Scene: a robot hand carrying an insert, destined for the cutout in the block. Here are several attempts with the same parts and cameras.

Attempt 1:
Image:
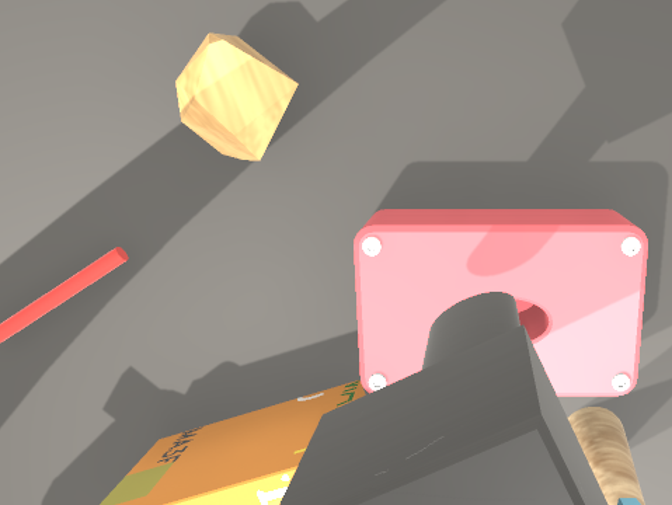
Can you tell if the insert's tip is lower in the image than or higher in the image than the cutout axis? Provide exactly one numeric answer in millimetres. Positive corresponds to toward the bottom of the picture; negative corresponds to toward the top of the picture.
-9.2

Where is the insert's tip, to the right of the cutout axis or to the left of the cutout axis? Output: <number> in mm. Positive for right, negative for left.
-9.2

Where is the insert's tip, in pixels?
(472, 318)

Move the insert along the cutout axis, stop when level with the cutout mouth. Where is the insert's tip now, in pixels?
(471, 292)

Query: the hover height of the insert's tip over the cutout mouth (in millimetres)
28.6 mm

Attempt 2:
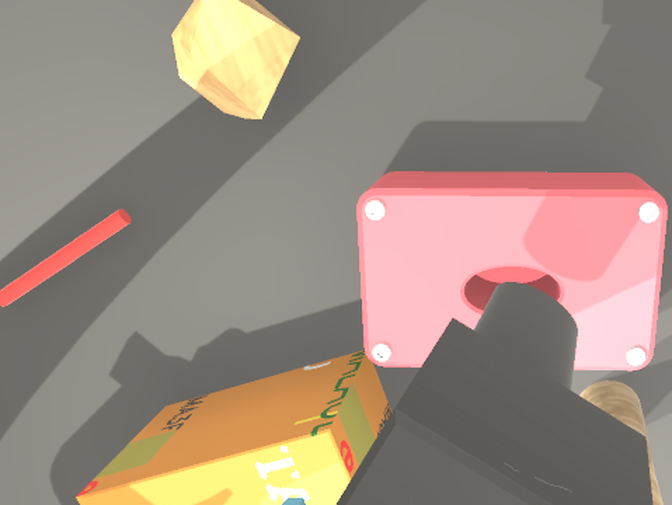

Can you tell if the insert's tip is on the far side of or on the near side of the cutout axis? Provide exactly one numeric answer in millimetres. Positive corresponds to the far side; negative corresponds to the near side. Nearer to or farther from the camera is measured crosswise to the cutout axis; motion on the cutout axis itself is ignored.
-0.8

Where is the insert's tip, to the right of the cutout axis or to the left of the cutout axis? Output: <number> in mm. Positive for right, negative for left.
5.8

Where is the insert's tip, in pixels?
(536, 312)

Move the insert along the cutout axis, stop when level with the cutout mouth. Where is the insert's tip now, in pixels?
(532, 287)

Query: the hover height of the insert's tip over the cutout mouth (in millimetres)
22.9 mm

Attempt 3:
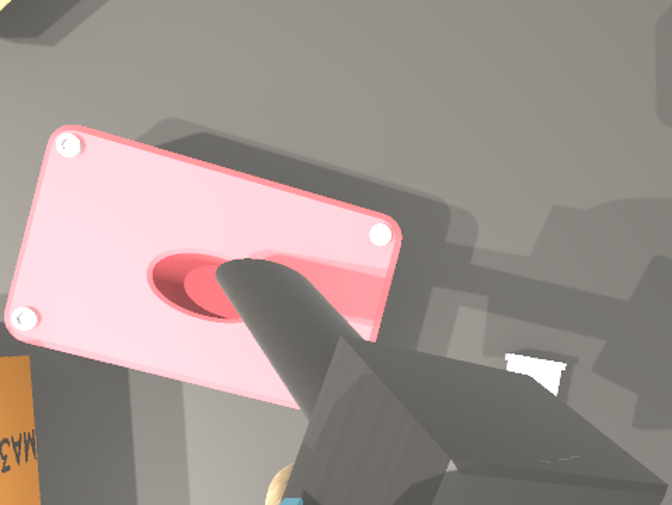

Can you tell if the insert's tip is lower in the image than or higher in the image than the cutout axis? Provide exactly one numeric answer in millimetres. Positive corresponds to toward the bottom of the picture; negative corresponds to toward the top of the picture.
-0.3

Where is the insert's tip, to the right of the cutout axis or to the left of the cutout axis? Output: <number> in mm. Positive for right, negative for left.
13.7

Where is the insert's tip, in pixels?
(266, 283)

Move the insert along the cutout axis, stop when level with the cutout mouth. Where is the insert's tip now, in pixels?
(269, 285)

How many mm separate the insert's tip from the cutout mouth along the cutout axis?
Can't tell exactly from nearly end-on: about 0 to 17 mm. A look from the side would help.

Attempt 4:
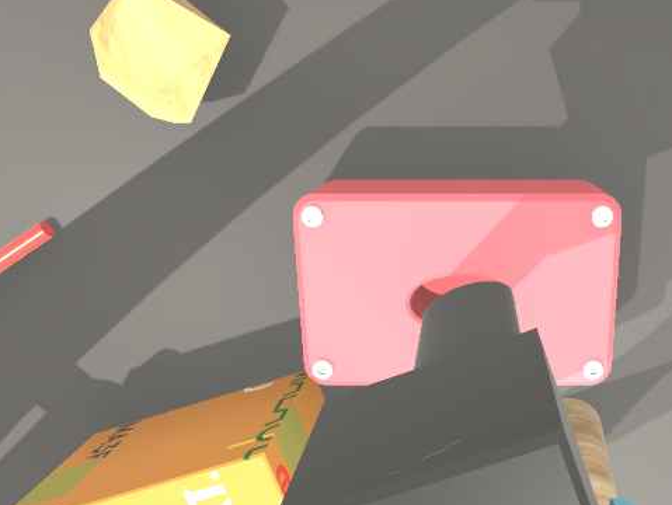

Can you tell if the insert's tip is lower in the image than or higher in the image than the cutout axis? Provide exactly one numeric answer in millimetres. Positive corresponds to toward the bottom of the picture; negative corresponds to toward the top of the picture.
-1.5

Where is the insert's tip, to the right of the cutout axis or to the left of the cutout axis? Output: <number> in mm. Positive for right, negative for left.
1.7

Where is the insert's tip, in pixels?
(467, 306)

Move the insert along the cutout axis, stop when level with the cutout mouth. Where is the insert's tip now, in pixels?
(467, 297)

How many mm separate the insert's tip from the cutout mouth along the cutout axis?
Can't tell exactly from nearly end-on: about 0 to 21 mm. A look from the side would help.
